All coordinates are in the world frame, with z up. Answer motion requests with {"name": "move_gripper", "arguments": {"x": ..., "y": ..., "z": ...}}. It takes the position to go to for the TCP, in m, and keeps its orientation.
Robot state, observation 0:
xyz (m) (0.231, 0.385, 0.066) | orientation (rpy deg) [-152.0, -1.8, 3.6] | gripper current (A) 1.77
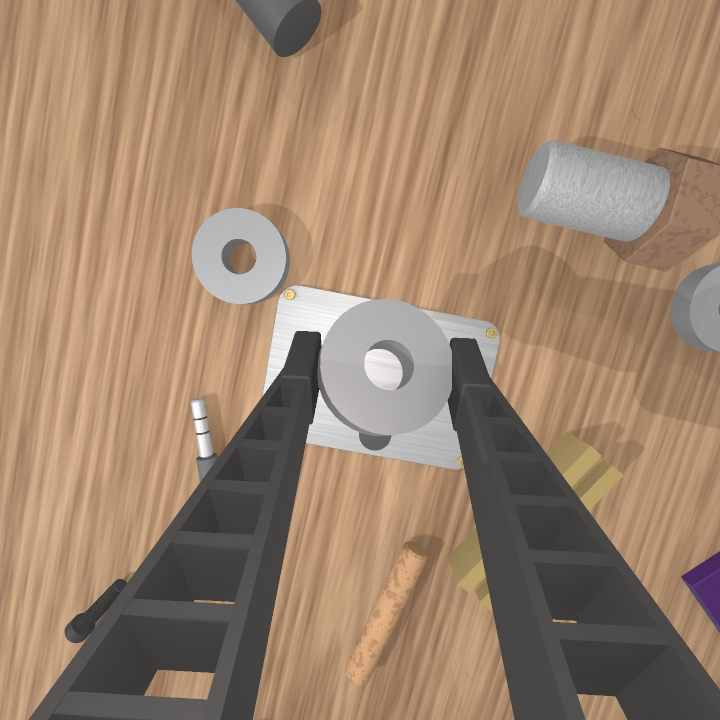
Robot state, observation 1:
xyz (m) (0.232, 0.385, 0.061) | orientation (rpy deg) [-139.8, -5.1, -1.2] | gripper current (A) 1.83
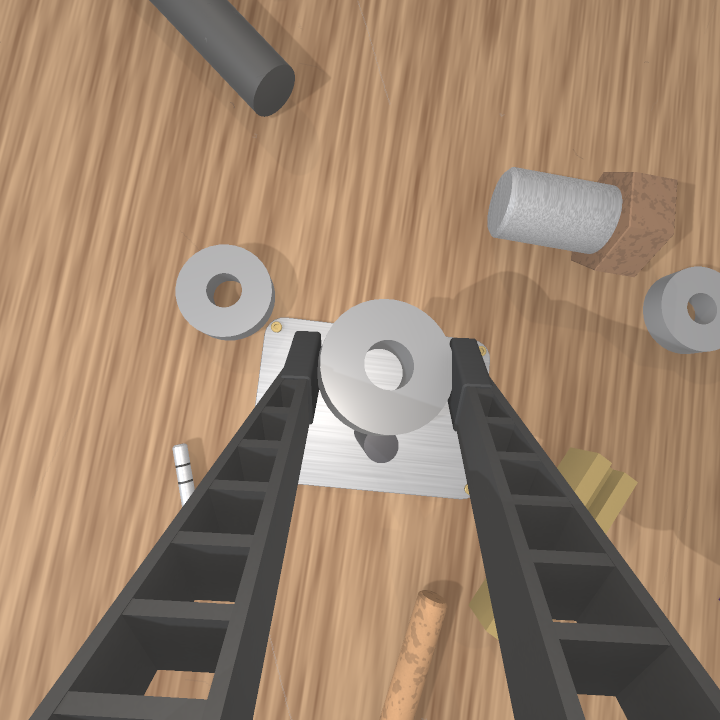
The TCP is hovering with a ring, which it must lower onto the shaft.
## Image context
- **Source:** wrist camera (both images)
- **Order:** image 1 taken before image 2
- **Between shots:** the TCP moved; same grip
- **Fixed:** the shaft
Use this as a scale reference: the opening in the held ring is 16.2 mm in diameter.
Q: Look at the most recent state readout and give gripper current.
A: 1.83 A

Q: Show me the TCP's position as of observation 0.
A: (0.231, 0.385, 0.066)
